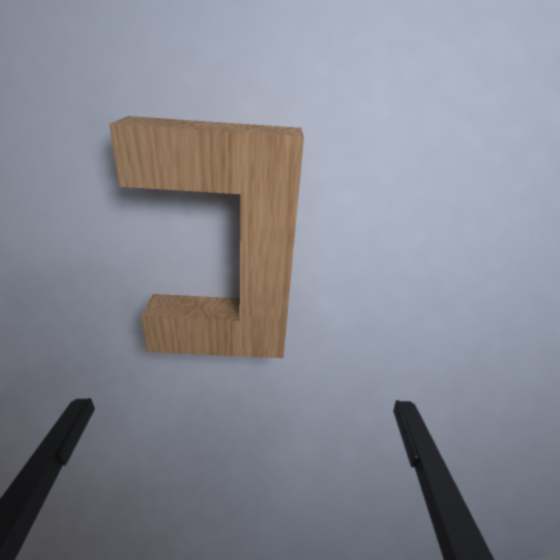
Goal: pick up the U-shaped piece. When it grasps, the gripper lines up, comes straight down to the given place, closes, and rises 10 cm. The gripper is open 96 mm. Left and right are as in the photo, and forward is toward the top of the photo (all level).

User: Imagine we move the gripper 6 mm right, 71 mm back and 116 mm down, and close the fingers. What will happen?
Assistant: A finger hits the U-shaped piece on the way in.
